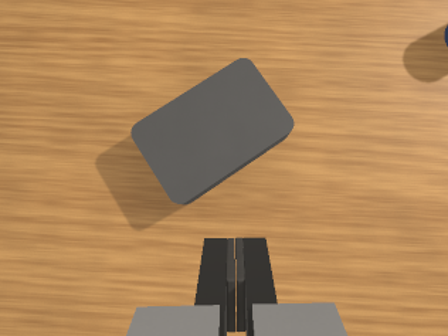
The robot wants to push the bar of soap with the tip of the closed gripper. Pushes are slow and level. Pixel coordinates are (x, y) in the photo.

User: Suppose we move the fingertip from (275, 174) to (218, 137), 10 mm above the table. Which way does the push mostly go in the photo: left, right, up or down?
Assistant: left

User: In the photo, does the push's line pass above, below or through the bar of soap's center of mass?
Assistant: Through it

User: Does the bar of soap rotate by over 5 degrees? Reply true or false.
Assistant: false
